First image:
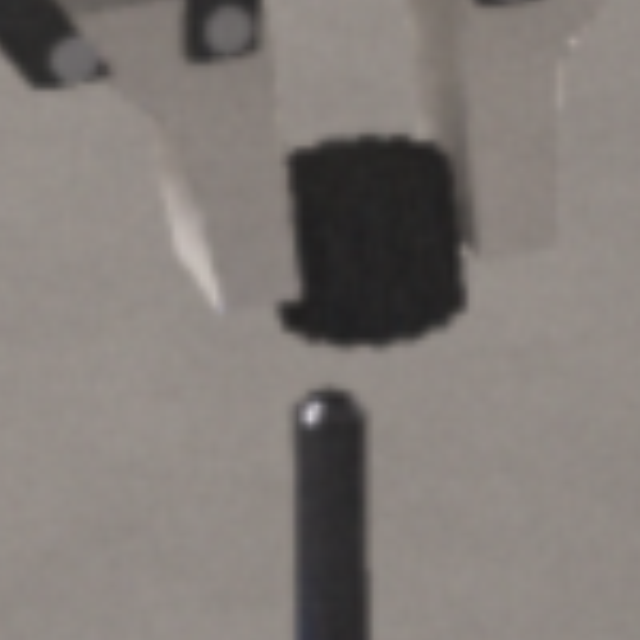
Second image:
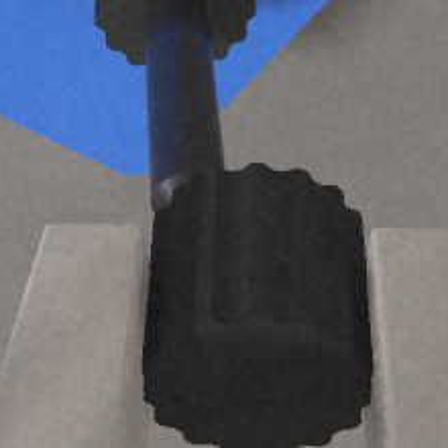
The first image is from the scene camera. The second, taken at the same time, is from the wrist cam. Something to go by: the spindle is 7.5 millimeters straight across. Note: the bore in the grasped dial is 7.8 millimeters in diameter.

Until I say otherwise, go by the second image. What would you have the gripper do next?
Swing the grasped dial's rear end 6.4° right and 2.3° to the near side, pivoting on its leading end. Shift the grasped dial 5.9 mm left and 3.7 mm to the far side. Then push it straight on.
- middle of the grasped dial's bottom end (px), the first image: (372, 309)
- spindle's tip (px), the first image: (329, 396)
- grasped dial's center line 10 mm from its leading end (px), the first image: (362, 216)
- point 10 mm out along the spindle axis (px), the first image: (328, 300)
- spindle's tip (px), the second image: (190, 211)
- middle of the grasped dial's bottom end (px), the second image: (257, 236)
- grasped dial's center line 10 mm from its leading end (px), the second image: (257, 334)
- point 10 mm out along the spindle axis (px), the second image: (197, 297)
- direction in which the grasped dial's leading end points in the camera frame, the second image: [0.03, -0.58, 0.81]
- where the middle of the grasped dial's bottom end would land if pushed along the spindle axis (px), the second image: (249, 177)
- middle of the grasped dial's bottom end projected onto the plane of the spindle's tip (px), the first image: (373, 377)

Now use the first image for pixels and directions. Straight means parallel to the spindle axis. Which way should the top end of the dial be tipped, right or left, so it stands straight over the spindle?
It should be tipped right.

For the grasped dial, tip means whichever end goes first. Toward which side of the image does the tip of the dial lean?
Right

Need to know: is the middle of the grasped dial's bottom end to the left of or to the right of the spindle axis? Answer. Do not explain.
right

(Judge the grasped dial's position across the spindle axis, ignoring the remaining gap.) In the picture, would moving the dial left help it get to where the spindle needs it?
Yes
